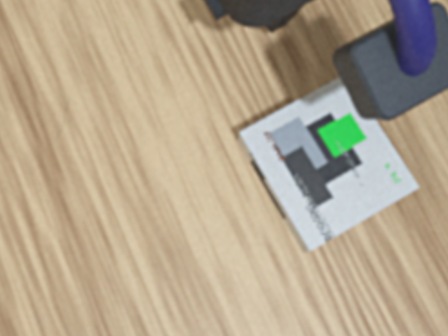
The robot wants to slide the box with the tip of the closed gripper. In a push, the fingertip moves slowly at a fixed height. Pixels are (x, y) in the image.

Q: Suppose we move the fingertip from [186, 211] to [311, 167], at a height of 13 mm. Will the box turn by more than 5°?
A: No
